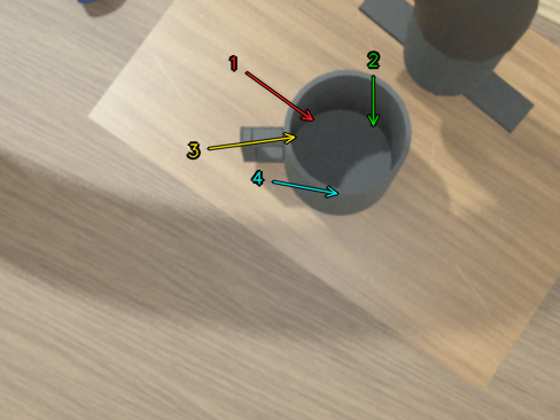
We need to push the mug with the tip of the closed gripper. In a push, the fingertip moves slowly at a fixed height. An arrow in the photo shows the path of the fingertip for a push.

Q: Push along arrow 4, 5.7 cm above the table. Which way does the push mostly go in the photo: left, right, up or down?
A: right

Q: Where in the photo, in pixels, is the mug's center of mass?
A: [333, 149]

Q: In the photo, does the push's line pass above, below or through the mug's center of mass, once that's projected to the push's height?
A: Below it

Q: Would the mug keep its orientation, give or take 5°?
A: No
